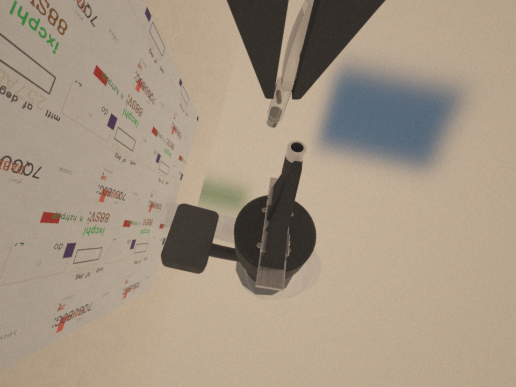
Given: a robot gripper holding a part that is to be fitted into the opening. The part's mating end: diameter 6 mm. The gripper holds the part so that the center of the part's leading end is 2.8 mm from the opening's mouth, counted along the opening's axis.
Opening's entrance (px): [297, 147]
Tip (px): [271, 124]
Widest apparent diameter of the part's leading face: 11 px
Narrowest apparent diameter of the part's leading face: 7 px
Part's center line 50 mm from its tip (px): [305, 23]
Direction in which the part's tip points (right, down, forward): [-0.21, 0.57, 0.79]
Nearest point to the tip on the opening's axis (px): [298, 143]
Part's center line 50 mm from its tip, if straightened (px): [285, 24]
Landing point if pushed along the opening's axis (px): [271, 127]
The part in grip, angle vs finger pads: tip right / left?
Left
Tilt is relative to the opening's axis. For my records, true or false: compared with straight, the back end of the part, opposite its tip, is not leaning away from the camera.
False
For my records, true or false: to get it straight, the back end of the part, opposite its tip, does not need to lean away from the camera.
True
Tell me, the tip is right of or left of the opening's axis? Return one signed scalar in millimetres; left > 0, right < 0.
+15.6
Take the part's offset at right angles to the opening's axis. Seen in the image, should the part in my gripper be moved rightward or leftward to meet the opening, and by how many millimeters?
Rightward, 15.6 mm
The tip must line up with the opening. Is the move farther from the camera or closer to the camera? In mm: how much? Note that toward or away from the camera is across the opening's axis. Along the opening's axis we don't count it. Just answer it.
Closer, 10.3 mm
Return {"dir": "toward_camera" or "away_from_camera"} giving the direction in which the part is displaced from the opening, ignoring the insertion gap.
{"dir": "away_from_camera"}
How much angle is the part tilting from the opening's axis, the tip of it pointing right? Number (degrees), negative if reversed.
-8
